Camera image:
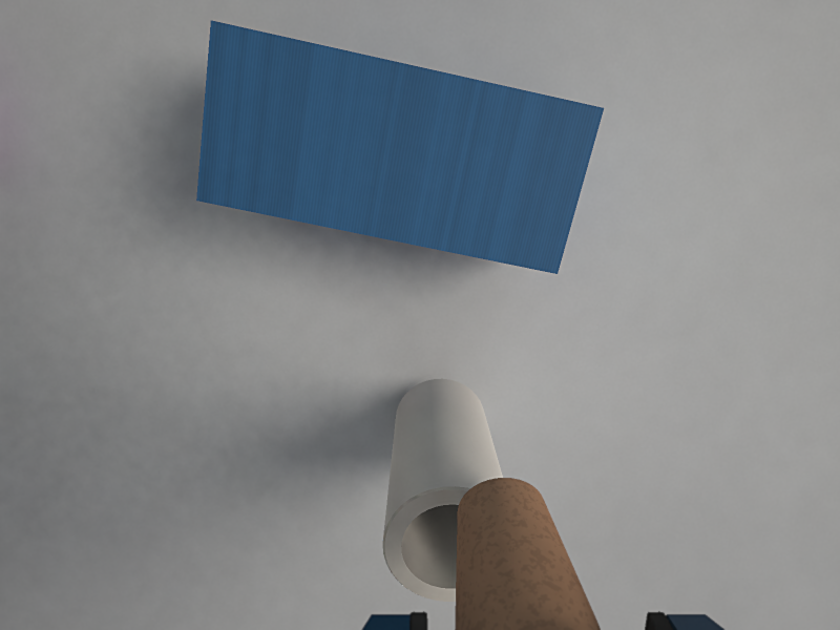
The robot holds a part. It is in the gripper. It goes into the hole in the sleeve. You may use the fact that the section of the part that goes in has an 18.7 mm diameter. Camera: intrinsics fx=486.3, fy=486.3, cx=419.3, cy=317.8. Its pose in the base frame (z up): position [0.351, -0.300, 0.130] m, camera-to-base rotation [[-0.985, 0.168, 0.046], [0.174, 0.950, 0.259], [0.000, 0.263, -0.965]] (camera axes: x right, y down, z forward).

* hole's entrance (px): (451, 547)
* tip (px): (501, 511)
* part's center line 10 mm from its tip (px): (511, 563)
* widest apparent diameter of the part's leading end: 87 px
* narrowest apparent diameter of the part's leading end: 64 px
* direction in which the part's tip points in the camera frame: [0.00, -0.42, 0.91]
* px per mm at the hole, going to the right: 5.2
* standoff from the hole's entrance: 0.7 cm
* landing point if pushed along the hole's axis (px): (494, 485)
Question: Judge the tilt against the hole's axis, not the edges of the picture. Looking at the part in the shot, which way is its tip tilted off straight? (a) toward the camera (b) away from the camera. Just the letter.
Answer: a
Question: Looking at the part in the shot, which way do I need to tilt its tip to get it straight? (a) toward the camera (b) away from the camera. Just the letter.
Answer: b
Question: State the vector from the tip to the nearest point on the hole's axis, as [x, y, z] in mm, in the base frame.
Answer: [10.0, 12.1, 0.0]
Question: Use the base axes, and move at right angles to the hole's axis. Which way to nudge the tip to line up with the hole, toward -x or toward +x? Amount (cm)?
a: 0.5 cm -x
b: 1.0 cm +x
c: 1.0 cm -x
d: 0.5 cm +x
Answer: b
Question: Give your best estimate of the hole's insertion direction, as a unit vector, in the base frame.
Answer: [0.00, 0.00, -1.00]
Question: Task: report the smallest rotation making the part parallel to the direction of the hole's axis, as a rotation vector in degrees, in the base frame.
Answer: [10, -1, 0]
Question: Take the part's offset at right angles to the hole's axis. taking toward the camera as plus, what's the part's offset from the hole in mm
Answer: +12 mm
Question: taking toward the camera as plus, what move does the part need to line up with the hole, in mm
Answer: -12 mm
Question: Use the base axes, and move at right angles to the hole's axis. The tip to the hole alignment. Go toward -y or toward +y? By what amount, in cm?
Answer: +y, 1.2 cm
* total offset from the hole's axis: 1.6 cm
